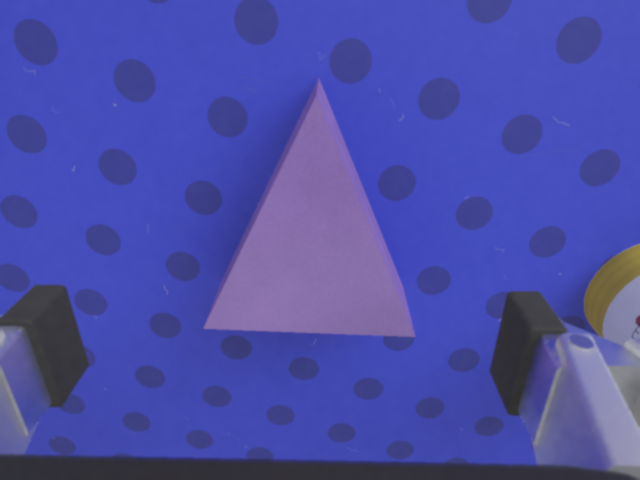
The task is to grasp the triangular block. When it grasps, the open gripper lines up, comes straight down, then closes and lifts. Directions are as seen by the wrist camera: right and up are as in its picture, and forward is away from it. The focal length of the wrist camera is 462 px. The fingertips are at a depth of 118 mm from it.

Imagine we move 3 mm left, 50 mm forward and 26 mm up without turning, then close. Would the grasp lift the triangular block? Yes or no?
Yes
